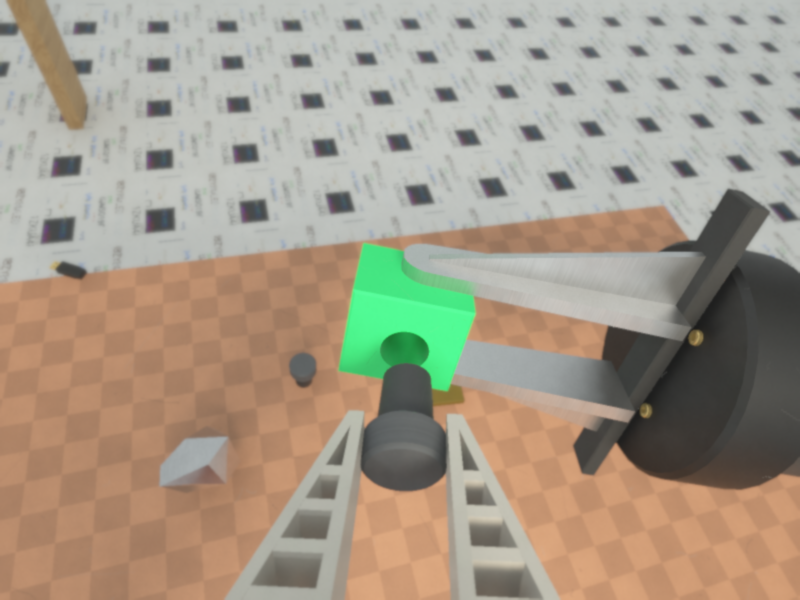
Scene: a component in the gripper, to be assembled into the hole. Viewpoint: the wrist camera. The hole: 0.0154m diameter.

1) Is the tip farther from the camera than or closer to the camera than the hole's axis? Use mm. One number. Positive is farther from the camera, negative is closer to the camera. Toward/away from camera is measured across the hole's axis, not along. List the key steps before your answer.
Tip at [407, 379], hole at [404, 351]
Gap along the axis ≈ 18.7 mm
Pushed straight in, it lands at [409, 337]
Its miss has a component of 14.0 px closer to the camera
Scale that way ≈ 2.54 px/mm
Offset = 14.0 / 2.54 = 5.5 mm
So: -5.5

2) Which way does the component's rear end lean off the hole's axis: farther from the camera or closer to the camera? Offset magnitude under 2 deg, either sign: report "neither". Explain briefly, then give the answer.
If it were straight, the component would be seen about 43° from end-on
It's seen about 49° from end-on
Its rear end leans 49 - 43 = 6° farther from the camera, so its tip points closer to the camera
So: farther
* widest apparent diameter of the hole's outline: 49 px
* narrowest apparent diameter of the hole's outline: 38 px
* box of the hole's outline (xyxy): [380, 331, 429, 369]
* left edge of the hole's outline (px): [379, 349]
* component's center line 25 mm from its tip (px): [403, 460]
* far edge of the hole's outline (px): [403, 369]
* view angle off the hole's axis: 40 deg
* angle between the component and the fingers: 13 deg
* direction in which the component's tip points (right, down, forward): [0.04, -0.65, 0.76]
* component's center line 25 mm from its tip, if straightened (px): [403, 453]
